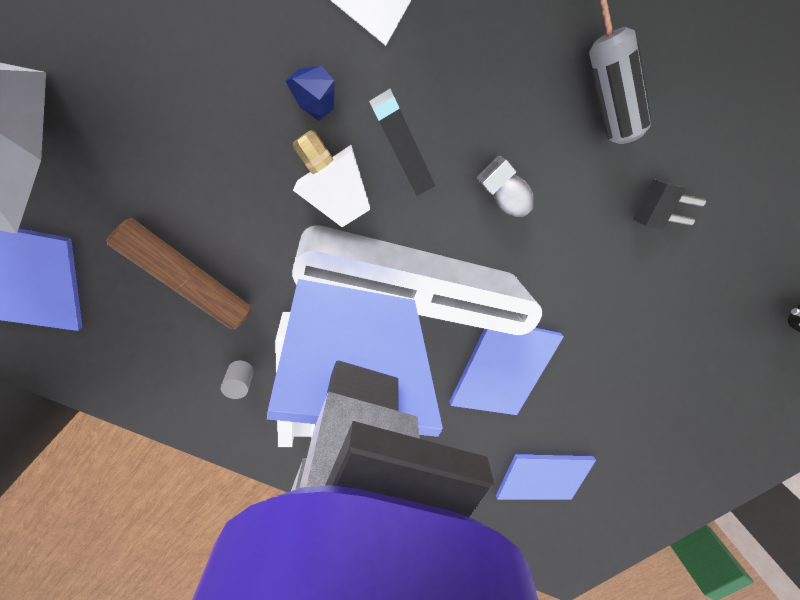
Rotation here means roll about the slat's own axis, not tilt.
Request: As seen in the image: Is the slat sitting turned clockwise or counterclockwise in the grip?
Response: counterclockwise

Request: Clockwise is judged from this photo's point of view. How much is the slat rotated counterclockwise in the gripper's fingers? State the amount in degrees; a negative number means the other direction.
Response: 6

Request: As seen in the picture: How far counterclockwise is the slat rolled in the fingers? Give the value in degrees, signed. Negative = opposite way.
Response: 6
